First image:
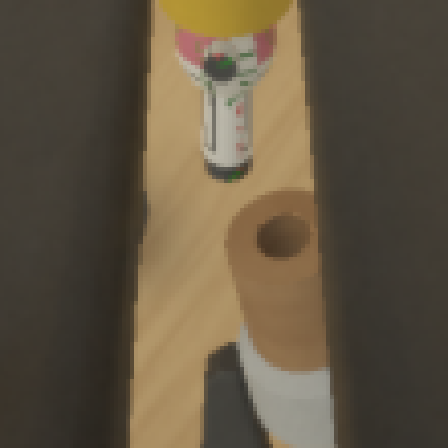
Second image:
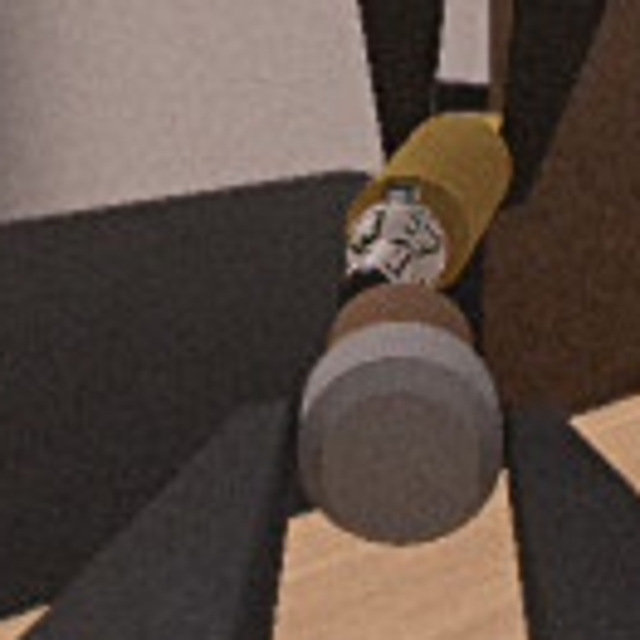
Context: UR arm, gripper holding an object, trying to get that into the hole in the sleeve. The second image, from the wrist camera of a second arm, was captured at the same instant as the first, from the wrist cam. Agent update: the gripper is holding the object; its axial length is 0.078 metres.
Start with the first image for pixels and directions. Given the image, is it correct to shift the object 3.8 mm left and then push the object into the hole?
Not yet. That move goes the wrong way. Tilt the object's back end 11° left and 2° farther from the camera, pivoting on its tip. Shift the object 3.8 mm right. Then slide it straight in.
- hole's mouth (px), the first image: (282, 235)
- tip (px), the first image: (227, 164)
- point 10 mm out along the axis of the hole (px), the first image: (264, 163)
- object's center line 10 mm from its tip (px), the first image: (226, 87)
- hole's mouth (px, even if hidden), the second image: (400, 350)
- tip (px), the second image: (362, 298)
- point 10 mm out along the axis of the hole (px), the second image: (400, 312)
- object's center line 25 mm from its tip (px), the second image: (412, 228)
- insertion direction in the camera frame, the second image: [0.00, 0.31, -0.95]
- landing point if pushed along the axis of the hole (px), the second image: (359, 340)
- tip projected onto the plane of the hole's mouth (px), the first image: (249, 245)
